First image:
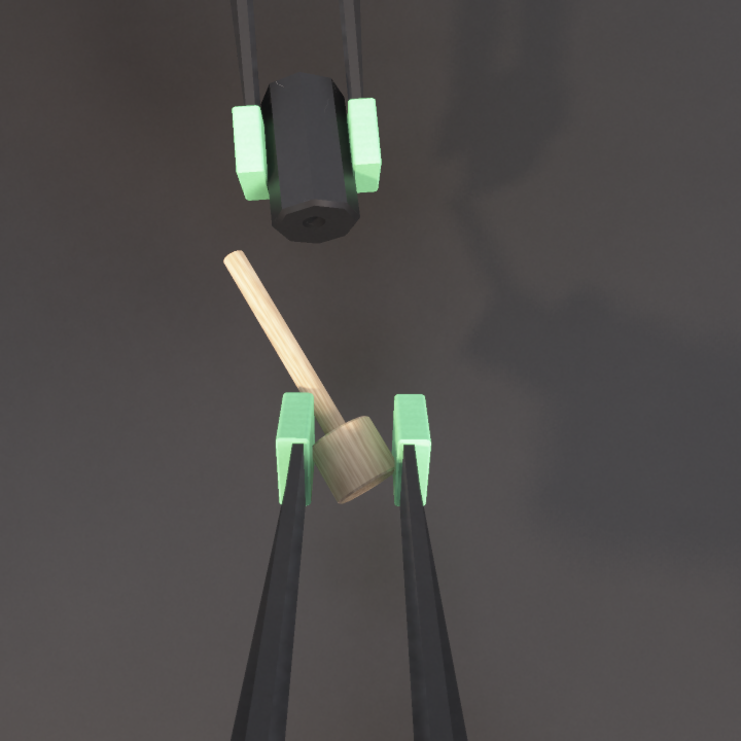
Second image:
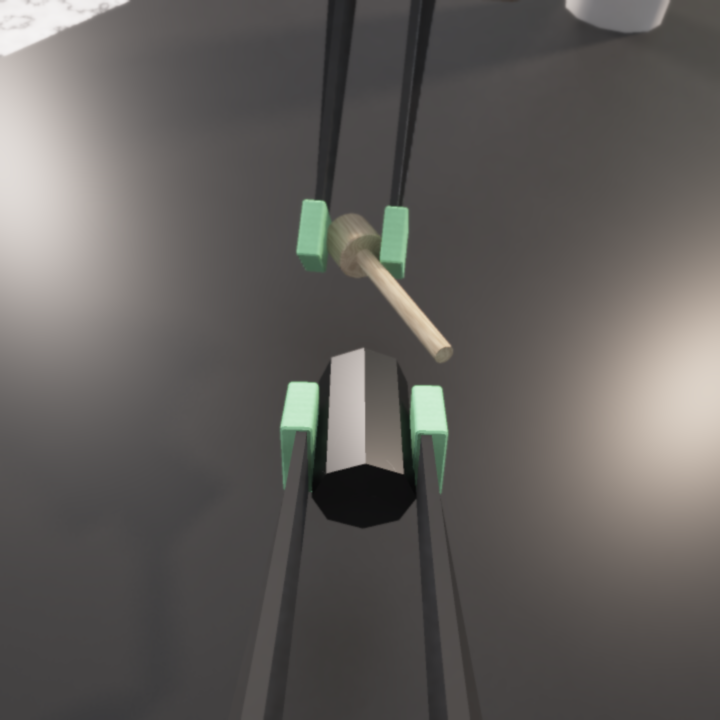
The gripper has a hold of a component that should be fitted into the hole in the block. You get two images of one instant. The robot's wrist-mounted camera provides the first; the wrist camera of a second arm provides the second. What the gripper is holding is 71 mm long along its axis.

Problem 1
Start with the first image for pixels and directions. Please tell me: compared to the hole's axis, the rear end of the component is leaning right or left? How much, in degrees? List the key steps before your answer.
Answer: Leading end at (233, 257)
50 mm back along its center line: (327, 414)
If it were straight, that would be at (247, 440)
The difference has a component of 81.7 px right
At about 4.04 px/mm, that's 81.7 / 4.04 = 20.2 mm
Its rear end leans asin(20.2 / 50) = 24° that way, so its leading end points left
=> Right, 24°
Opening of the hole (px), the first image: (313, 222)
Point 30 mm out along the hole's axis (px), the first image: (325, 325)
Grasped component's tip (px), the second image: (444, 354)
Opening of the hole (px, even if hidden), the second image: (365, 373)
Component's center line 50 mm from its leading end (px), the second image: (370, 265)
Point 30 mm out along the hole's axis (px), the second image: (364, 308)
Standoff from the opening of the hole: 8.2 mm
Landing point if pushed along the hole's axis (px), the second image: (446, 373)
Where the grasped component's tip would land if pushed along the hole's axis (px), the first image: (231, 230)
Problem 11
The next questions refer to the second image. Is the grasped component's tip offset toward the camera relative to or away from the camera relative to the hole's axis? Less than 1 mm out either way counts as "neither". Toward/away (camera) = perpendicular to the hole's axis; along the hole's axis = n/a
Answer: Away
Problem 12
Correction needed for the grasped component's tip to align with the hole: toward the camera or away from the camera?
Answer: Toward
